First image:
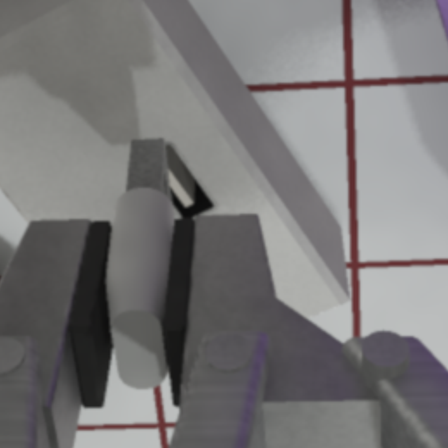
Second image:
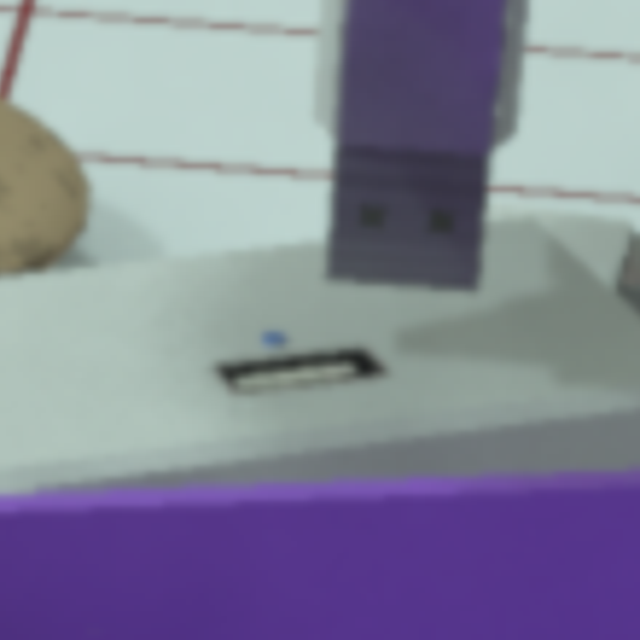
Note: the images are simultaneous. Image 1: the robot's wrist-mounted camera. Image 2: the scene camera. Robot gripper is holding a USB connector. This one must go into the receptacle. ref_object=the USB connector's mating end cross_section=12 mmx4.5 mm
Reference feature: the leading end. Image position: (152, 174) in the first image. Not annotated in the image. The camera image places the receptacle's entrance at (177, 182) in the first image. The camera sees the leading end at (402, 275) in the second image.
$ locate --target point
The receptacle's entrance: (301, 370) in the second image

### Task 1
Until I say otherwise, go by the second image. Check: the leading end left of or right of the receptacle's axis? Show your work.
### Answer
Leading end at (402, 275), receptacle at (301, 370)
Gap along the axis ≈ 7.4 mm
Pushed straight in, it lands at (395, 364)
Its miss has a component of 93.7 px right
Scale that way ≈ 12.88 px/mm
Offset = 93.7 / 12.88 = 7.3 mm
Answer: Right
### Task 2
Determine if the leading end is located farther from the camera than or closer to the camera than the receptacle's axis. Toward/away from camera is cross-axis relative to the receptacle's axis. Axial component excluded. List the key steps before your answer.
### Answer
The second image: leading end at (402, 275), receptacle at (301, 370)
The first image: leading end at (152, 174), receptacle at (177, 182)
Let g be the gap along the axis, d the offset away from the second image's camera, and s the offset to the right in the second image
s ≈ 7.3 mm
In the second image it looks 7.7 mm out along the axis: 0.91 g + 0.42 d = 7.7
In the first image it looks -3.5 mm across the axis (right is positive): -0.99 d - 0.17 s = -3.5
Solving: g = 7.4 mm, d = 2.3 mm
Answer: Farther
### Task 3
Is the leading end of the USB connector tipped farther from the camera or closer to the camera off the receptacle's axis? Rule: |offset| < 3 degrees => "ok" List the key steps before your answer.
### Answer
Leading end at (402, 275)
10 mm back along its center line: (412, 153)
If it were straight, that would be at (412, 152)
The difference has a component of 1.4 px closer to the camera
At about 5.09 px/mm, that's 1.4 / 5.09 = 0.3 mm
Its tail end leans asin(0.3 / 10) = 2° that way, so its leading end points farther from the camera
Answer: ok
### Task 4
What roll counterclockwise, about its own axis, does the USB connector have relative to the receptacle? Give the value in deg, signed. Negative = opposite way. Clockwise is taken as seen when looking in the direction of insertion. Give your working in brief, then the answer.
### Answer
Across its leading end, its midline runs from (324, 269) to (480, 281)
Matched to the receptacle, that would run from (331, 285) to (473, 266)
So it's rolled about 26° clockwise
Answer: -26
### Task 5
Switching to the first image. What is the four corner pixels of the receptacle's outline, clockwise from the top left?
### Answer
(138, 158), (170, 143), (216, 206), (184, 220)
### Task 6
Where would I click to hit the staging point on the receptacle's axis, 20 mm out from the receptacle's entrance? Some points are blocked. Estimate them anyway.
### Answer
(169, 282)
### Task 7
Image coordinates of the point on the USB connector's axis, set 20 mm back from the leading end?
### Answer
(144, 280)
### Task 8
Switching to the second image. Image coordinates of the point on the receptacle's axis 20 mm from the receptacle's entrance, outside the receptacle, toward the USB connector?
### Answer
(318, 124)
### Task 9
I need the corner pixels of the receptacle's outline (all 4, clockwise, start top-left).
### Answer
(211, 365), (362, 347), (390, 375), (237, 394)
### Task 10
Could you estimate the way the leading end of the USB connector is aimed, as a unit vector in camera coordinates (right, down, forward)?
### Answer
[-0.05, 0.80, 0.60]
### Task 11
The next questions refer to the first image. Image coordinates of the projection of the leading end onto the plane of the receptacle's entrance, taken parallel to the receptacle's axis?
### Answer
(156, 141)
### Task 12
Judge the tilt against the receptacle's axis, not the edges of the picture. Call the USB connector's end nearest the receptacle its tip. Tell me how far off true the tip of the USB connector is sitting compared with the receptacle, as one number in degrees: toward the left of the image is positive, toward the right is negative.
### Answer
2°
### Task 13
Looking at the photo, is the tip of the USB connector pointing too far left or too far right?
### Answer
It's pointing too far left.
